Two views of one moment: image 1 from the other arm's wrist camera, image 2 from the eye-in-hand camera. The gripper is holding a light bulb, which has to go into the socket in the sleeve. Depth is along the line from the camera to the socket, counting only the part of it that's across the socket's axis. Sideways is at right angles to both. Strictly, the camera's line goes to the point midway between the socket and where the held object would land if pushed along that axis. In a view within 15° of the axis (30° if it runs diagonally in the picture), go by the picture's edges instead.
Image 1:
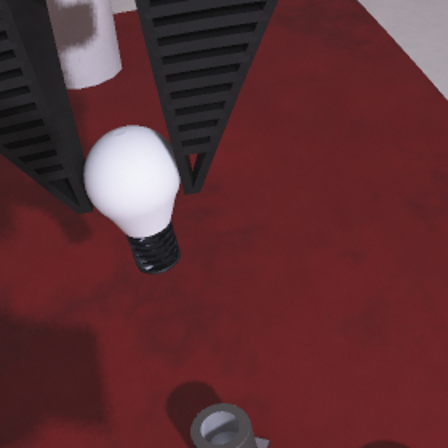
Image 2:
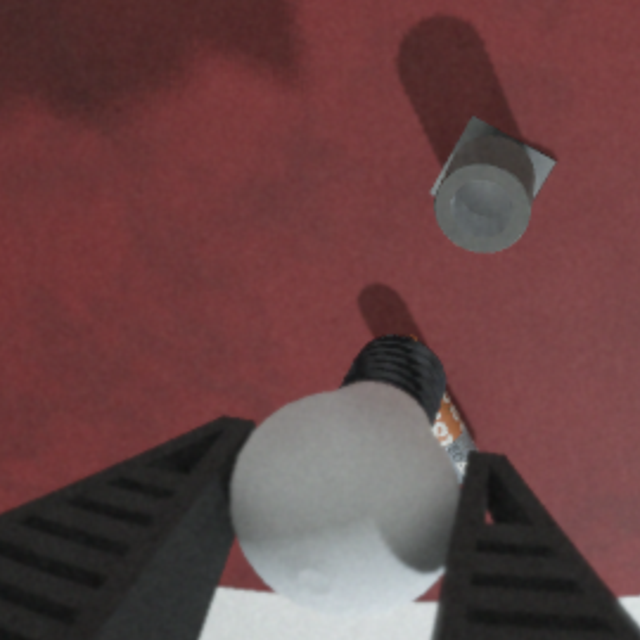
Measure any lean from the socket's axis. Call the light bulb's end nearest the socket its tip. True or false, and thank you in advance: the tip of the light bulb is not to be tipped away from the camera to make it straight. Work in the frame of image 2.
True
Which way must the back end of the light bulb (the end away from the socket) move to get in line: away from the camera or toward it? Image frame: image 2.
Away from the camera
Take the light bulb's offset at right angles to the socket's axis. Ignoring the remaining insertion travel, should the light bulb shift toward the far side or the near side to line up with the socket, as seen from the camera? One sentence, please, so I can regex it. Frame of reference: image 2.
It should shift toward the far side.
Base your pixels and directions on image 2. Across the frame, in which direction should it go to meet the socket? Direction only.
right
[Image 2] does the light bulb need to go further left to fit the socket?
no
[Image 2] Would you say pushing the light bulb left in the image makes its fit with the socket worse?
Yes
